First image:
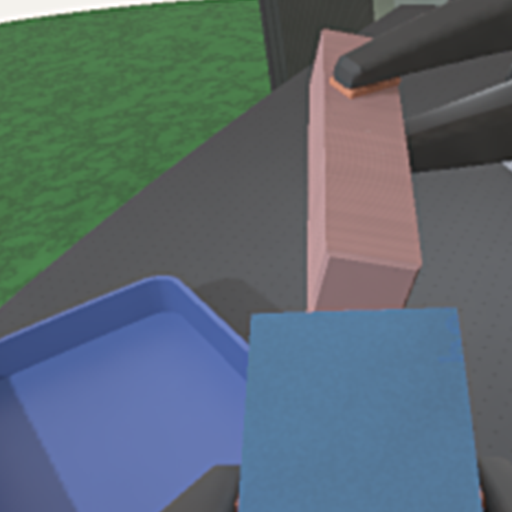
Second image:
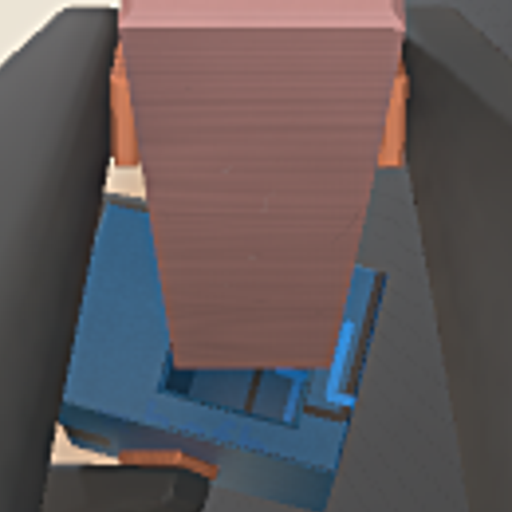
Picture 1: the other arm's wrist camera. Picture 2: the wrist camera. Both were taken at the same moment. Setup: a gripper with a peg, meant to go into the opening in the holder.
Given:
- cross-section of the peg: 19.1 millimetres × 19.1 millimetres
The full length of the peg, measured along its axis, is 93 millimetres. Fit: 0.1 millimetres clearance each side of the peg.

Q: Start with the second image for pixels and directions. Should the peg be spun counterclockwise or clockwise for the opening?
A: Clockwise

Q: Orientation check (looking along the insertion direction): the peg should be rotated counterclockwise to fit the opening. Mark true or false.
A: False

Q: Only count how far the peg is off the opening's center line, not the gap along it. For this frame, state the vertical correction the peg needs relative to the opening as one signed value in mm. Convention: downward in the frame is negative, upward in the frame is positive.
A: +2.2 mm

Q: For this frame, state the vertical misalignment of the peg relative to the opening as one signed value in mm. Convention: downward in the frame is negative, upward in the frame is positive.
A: -2.2 mm
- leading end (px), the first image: (363, 294)
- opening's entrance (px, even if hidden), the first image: (357, 410)
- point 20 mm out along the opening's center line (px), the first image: (355, 325)
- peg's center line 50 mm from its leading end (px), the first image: (355, 149)
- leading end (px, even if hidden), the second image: (253, 297)
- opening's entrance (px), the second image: (246, 342)
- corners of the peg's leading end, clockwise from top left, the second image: (186, 231), (322, 232), (322, 364), (182, 363)
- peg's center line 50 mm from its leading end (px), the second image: (257, 143)
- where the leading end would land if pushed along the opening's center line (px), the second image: (253, 356)
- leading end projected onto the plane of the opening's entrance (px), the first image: (368, 415)

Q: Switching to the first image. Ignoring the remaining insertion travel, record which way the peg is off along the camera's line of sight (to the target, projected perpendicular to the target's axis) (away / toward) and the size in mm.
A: Away, 1.5 mm

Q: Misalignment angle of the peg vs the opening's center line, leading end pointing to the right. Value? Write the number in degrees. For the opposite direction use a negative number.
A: 0
